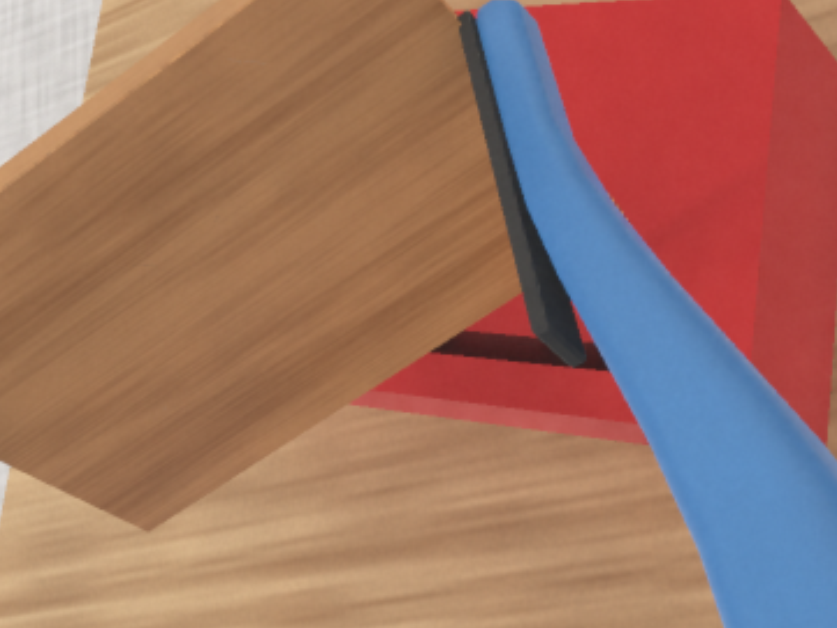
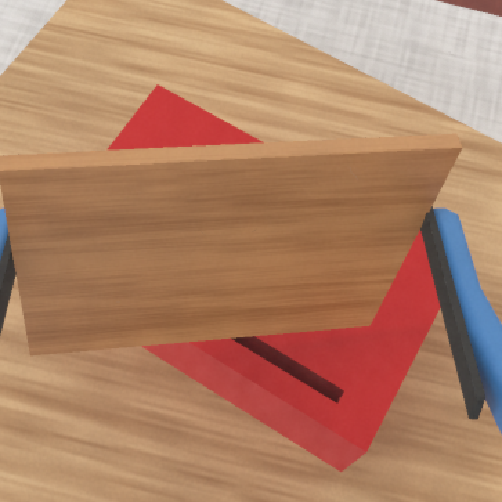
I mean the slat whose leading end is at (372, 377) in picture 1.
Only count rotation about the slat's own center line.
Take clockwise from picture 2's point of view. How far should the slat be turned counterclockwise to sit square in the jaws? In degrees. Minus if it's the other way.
-8
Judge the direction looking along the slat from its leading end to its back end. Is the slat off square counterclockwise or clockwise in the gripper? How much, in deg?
8° clockwise
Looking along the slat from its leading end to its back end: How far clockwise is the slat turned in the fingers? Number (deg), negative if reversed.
8
